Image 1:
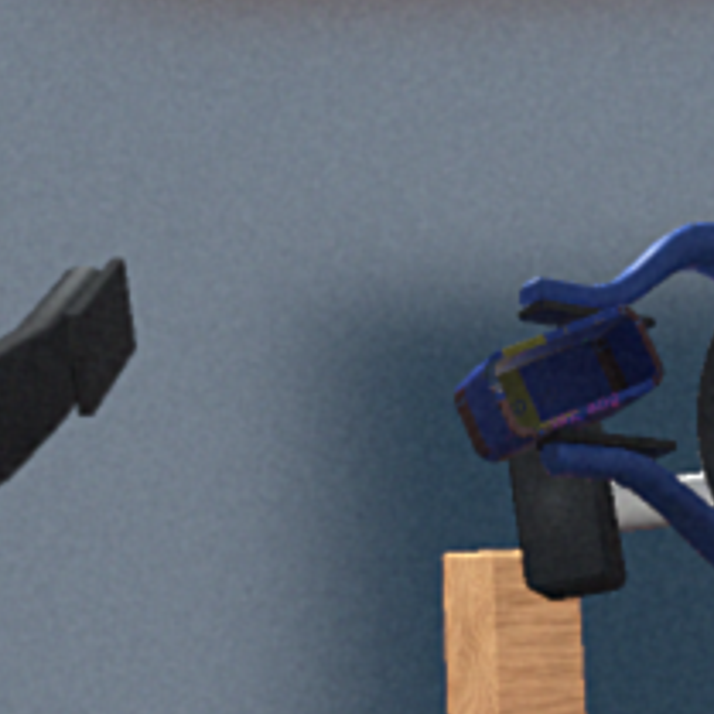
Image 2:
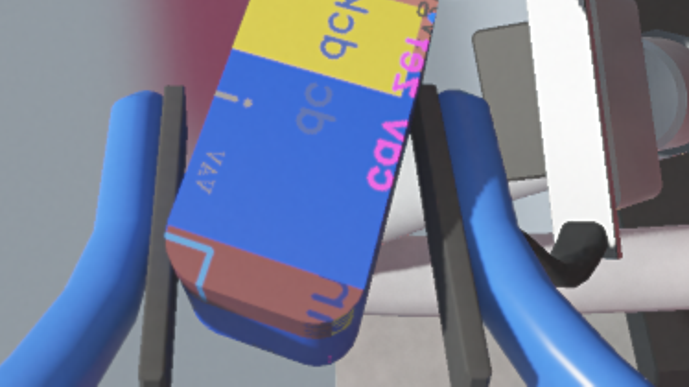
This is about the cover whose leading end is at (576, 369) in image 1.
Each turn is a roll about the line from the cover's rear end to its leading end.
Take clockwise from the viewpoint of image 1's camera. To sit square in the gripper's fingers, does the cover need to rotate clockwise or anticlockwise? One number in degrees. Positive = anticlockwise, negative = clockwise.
-19
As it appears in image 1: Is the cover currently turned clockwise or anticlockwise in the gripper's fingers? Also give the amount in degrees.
19 degrees anticlockwise
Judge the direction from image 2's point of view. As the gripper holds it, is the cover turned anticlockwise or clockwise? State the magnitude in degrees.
19 degrees clockwise
